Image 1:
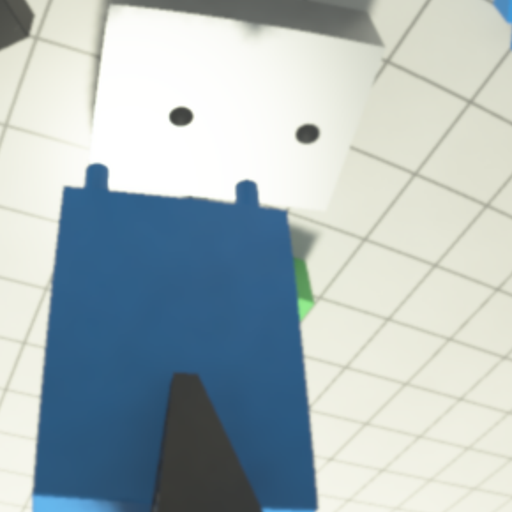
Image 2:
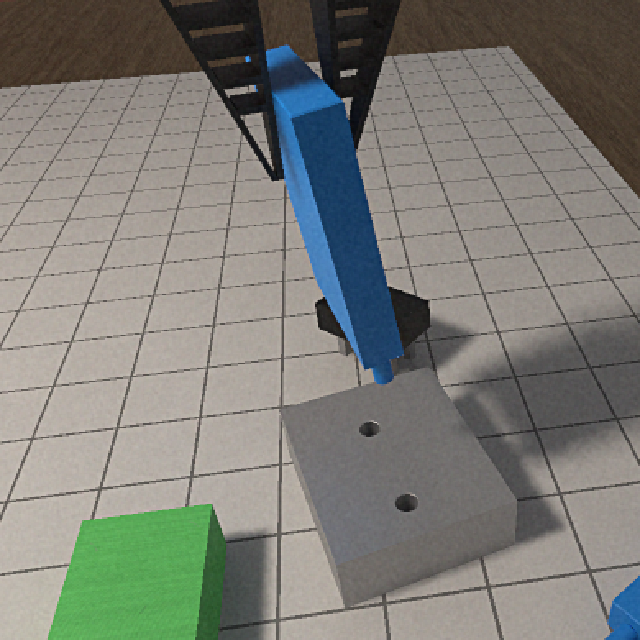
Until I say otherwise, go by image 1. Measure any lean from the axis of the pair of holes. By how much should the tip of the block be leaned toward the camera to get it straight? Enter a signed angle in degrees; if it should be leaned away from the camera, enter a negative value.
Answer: -7°
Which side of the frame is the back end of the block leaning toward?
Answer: Left
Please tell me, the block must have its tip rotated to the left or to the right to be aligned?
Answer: To the left.
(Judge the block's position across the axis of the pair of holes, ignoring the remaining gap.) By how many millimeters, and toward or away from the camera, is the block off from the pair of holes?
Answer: 8 mm toward the camera.
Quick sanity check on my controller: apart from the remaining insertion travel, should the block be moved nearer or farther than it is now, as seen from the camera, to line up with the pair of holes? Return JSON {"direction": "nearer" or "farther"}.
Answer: {"direction": "farther"}
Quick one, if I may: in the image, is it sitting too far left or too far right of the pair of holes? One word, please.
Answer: left
